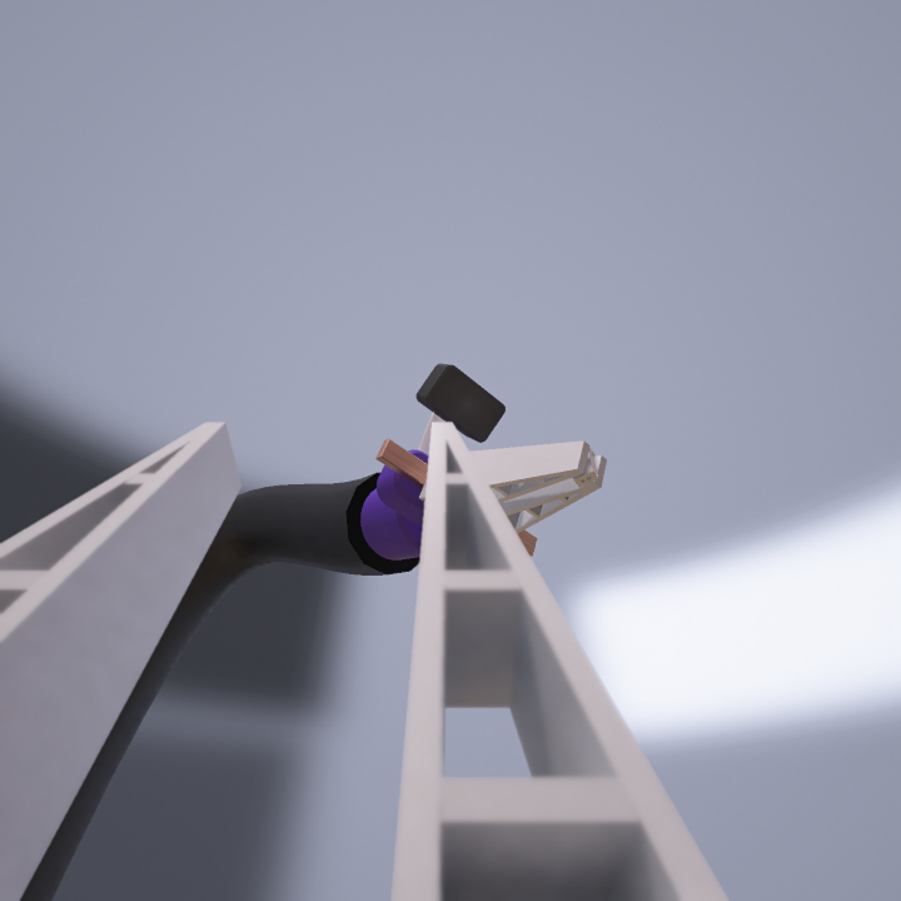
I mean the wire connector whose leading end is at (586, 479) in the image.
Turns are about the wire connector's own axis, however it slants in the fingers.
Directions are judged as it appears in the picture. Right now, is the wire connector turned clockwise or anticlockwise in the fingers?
Clockwise

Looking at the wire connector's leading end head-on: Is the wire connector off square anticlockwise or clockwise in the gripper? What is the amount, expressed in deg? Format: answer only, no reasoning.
Clockwise, 13 deg

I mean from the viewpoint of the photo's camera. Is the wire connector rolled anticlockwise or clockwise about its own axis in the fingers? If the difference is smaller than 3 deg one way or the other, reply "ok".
Clockwise

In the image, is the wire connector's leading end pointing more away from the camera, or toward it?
Toward
